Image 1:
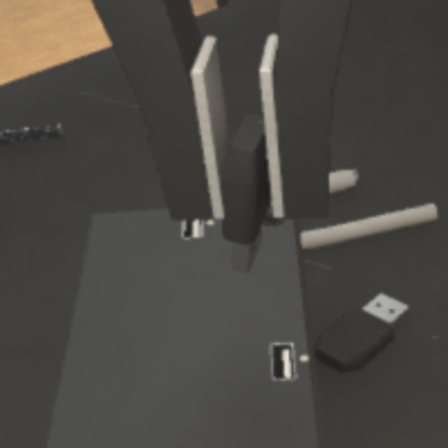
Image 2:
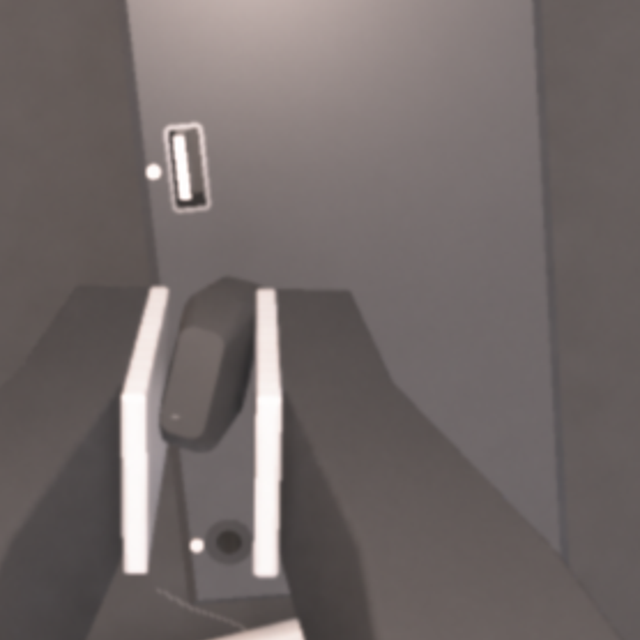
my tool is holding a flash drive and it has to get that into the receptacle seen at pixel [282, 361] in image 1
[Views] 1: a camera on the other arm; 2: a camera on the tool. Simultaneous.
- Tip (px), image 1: (246, 255)
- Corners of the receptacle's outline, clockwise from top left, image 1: (271, 345), (291, 343), (294, 378), (274, 379)
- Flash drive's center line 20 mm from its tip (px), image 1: (248, 191)
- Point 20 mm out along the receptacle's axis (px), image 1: (276, 296)
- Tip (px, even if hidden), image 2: (242, 333)
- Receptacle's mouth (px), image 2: (187, 168)
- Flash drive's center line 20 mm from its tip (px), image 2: (217, 357)
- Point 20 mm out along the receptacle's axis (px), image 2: (177, 194)
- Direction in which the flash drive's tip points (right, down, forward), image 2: [0.17, -0.02, 0.99]
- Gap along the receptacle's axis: 16.5 mm
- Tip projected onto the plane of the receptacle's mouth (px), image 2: (244, 299)
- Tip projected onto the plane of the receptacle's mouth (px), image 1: (253, 307)
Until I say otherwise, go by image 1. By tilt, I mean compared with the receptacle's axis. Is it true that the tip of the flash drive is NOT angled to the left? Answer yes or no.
no
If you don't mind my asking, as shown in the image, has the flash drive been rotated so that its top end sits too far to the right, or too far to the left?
Its top end sits 7° too far to the right.
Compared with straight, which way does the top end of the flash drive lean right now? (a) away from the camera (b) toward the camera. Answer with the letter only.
b
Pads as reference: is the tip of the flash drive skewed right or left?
Left
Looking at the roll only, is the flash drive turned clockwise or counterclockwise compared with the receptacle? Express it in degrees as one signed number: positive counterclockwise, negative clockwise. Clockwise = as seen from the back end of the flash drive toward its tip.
-19
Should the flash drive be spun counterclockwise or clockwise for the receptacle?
Counterclockwise
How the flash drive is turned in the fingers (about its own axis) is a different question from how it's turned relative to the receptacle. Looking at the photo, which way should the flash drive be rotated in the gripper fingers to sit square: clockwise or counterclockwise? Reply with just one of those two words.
counterclockwise
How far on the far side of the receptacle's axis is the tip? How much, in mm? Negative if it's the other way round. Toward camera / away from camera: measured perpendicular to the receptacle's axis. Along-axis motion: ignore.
21.7
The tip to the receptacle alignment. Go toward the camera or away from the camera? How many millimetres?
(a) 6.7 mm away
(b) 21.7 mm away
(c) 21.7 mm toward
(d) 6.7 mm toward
c
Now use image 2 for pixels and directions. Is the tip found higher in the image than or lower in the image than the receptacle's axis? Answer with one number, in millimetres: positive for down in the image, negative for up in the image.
20.7
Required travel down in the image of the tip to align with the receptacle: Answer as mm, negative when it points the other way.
-20.7
